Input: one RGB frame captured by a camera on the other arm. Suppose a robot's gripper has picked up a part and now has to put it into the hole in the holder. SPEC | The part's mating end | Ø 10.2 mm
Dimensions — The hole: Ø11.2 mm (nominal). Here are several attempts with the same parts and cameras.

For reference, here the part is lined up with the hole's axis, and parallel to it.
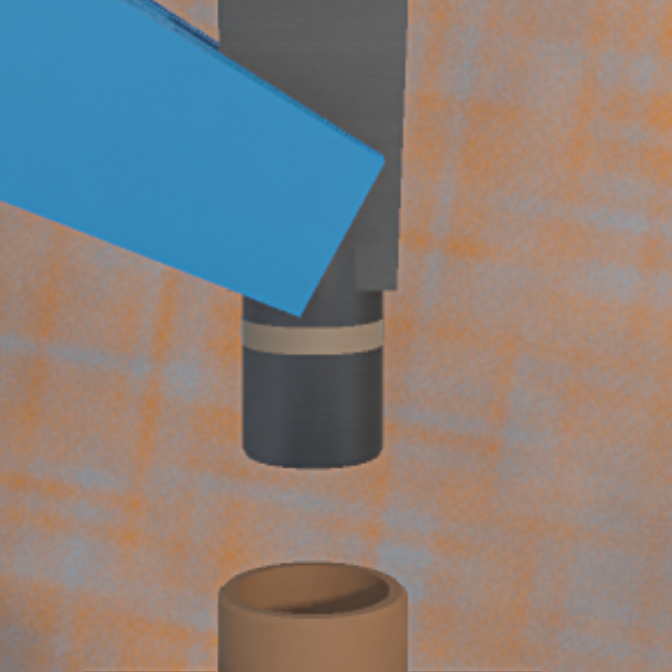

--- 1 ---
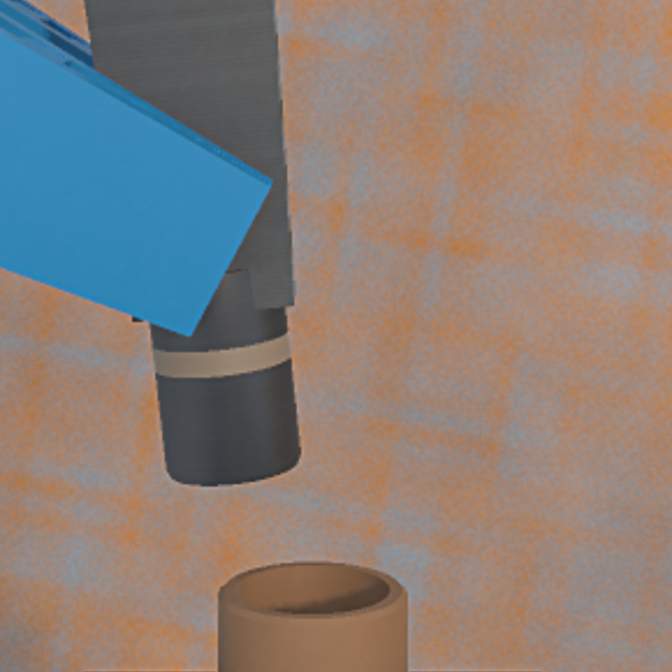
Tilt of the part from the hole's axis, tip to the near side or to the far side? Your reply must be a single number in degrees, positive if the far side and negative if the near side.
1
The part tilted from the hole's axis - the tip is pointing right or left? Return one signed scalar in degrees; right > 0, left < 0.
6
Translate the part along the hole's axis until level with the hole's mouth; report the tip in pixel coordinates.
(234, 569)

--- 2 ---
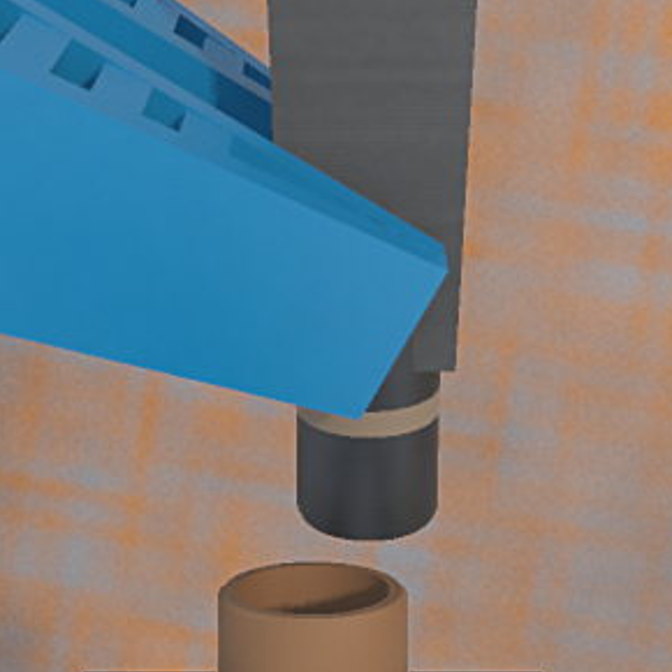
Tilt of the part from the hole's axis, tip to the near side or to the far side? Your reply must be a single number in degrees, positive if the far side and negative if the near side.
12
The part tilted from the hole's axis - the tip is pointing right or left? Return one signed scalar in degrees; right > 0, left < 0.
0
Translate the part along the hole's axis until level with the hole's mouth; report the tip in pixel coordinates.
(367, 587)

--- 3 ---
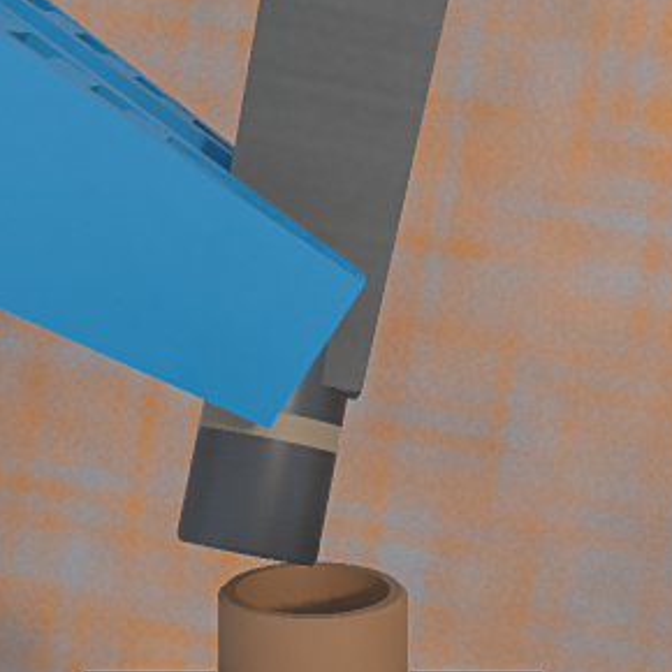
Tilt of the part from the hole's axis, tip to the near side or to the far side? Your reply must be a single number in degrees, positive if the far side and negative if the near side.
-16
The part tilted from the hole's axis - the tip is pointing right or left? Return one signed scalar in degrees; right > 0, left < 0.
-11
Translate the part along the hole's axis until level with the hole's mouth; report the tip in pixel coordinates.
(245, 599)

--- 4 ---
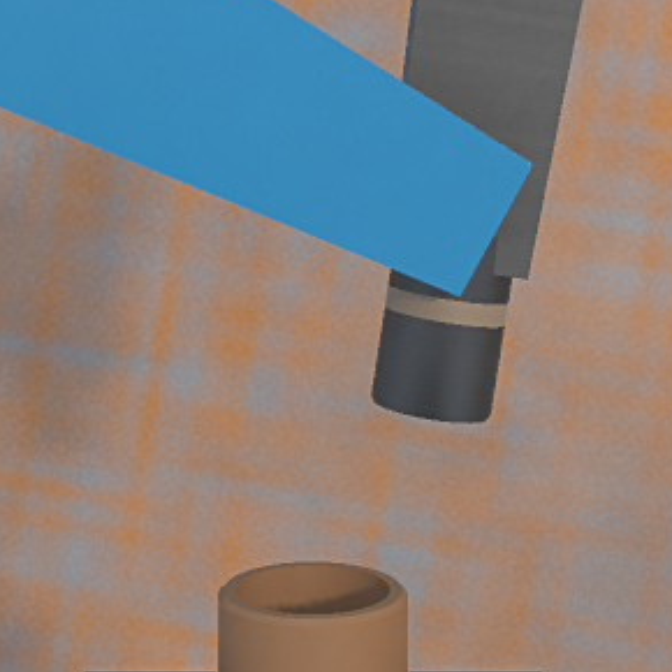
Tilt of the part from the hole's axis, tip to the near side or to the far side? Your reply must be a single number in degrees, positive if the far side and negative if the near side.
-2
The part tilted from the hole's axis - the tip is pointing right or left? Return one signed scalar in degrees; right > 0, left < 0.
-9
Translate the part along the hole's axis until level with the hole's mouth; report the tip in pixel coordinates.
(429, 512)
